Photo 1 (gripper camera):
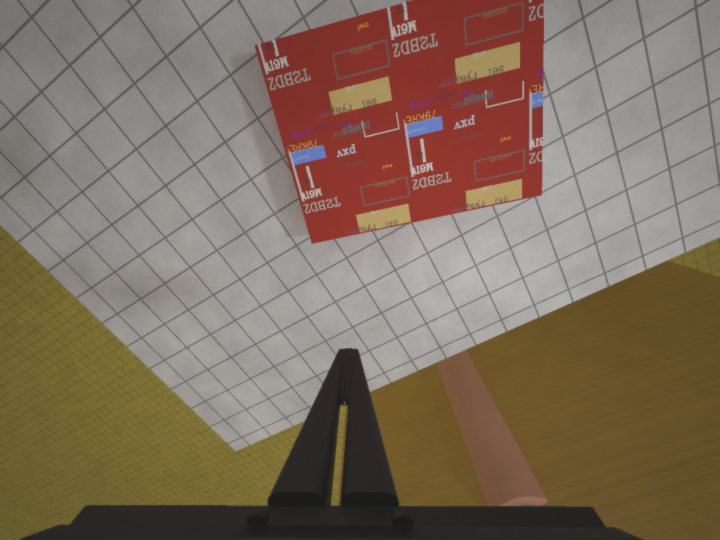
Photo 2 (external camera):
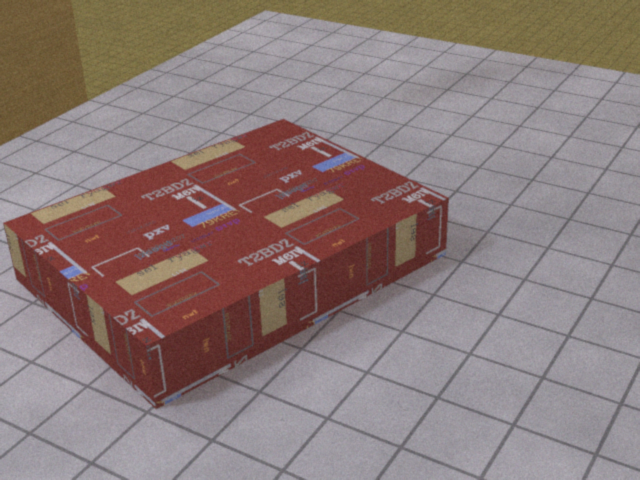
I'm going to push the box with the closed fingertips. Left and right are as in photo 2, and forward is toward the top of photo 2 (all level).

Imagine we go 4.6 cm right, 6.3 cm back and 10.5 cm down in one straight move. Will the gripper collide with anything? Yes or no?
No
